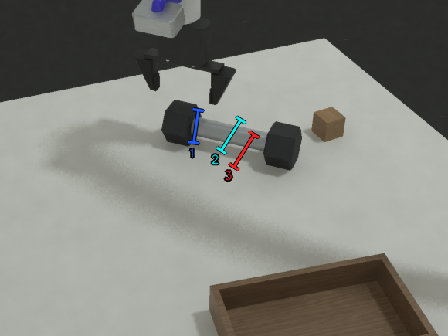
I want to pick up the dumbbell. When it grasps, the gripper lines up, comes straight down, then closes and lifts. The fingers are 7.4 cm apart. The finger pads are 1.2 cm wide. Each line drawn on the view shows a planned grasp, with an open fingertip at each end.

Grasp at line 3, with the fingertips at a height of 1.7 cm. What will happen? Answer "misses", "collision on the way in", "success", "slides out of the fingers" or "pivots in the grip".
pivots in the grip
